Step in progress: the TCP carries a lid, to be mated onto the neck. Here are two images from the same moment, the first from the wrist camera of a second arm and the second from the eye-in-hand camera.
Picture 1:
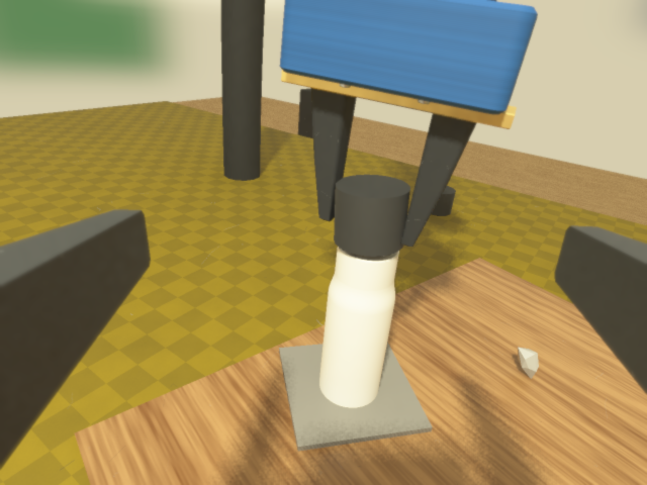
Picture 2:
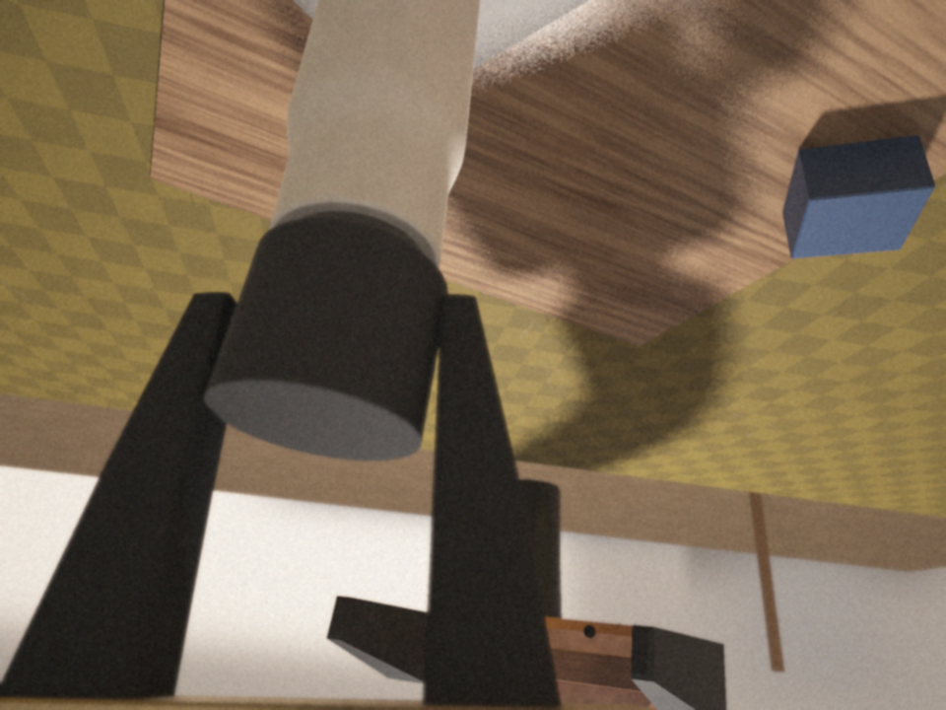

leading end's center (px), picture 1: (368, 240)
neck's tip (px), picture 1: (368, 246)
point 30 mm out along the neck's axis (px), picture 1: (376, 193)
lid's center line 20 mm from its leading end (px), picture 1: (371, 205)
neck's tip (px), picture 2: (355, 256)
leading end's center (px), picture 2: (353, 278)
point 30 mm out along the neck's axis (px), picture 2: (328, 399)
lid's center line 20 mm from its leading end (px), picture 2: (329, 371)
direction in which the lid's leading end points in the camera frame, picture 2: [0.14, -0.89, 0.44]
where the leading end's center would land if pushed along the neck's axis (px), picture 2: (357, 261)
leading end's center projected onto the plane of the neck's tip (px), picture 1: (367, 247)
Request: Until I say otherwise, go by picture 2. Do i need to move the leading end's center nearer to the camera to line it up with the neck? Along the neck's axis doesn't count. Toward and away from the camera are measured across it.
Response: yes
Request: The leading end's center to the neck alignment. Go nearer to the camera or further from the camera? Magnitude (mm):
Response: 1.5 mm nearer
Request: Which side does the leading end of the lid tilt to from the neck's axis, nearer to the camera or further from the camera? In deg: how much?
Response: 1 degree nearer
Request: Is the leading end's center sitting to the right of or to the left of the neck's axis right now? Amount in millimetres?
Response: 0.5 mm right
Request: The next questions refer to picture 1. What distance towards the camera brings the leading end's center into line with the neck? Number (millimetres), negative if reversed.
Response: -1.6
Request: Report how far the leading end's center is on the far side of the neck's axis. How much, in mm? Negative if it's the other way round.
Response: -1.6
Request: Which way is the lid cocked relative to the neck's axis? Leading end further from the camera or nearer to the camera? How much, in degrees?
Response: 1 degree nearer
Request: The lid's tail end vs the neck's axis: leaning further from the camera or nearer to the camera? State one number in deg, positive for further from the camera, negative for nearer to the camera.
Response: 1
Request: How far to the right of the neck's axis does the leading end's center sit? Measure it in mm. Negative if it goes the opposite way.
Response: -0.4
